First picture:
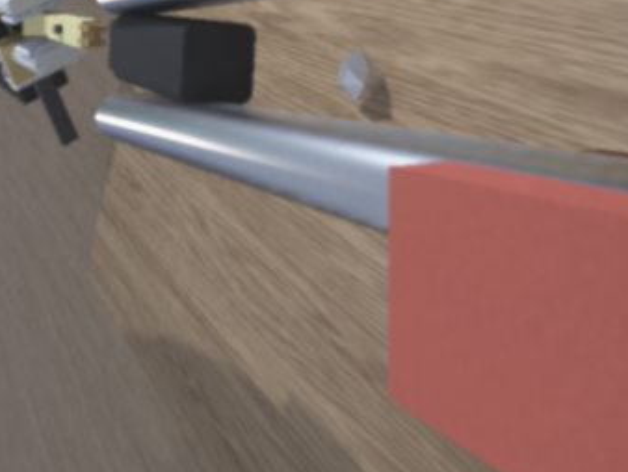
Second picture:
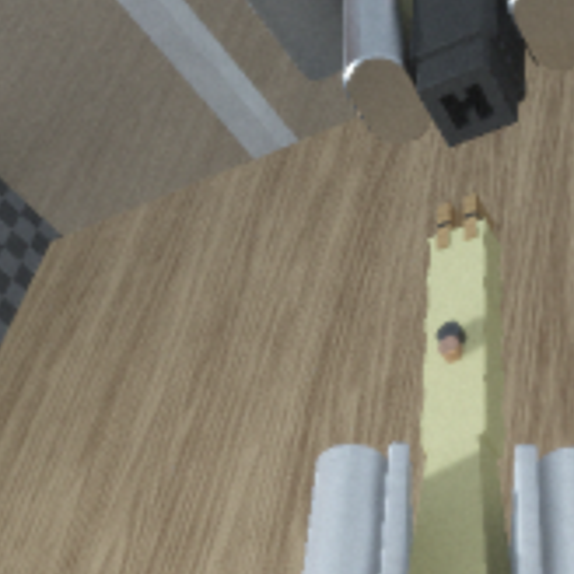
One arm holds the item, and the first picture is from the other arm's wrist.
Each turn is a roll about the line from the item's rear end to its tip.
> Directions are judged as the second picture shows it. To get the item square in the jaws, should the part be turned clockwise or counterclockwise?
Clockwise
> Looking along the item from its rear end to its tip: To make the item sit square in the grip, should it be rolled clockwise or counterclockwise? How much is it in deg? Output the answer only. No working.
26 degrees clockwise
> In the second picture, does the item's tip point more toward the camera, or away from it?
Away
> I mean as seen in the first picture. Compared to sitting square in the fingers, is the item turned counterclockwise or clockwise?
Clockwise
